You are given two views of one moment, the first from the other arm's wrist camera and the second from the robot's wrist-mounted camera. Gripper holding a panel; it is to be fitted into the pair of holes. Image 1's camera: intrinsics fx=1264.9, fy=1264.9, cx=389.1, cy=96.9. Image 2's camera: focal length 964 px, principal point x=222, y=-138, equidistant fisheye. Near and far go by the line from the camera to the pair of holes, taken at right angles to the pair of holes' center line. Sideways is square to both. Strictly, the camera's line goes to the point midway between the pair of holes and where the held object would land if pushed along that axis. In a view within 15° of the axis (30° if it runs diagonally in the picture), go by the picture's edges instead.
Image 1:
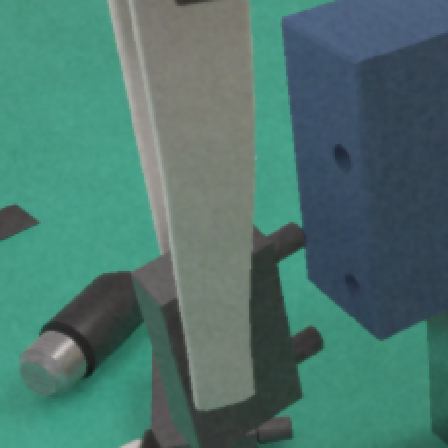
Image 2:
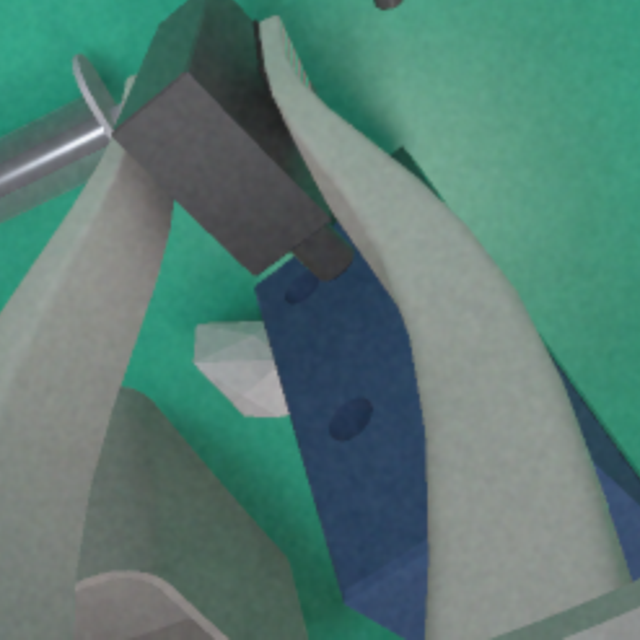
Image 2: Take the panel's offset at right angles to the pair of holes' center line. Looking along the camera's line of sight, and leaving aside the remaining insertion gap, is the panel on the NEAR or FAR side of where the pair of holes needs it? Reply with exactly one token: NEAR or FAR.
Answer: FAR
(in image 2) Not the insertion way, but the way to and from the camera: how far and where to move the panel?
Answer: 17.2 mm closer to the camera
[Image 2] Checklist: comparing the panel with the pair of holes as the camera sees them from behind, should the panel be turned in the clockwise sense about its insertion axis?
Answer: No
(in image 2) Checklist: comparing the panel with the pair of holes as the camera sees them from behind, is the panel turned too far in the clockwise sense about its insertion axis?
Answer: Yes
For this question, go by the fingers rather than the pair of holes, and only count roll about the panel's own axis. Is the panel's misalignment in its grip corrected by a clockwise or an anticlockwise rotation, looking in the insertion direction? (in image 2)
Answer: Anticlockwise
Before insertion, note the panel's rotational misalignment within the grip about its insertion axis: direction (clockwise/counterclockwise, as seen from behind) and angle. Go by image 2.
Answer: Clockwise, 2°
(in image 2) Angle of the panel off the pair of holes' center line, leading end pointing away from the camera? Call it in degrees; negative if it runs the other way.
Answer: -8
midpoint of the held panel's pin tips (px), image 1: x=309, y=286
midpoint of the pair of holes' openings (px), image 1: x=347, y=225
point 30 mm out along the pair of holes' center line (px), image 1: x=227, y=274
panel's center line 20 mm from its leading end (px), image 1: x=236, y=329
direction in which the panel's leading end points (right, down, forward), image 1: [0.79, -0.42, 0.45]
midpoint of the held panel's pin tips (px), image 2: x=333, y=213
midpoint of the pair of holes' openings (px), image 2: x=324, y=347
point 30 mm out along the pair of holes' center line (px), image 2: x=186, y=219
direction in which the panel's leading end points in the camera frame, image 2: [0.67, 0.74, 0.05]
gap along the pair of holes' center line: 5.1 mm
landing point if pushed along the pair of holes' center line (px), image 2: x=352, y=233
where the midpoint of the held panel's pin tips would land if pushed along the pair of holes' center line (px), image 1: x=327, y=278
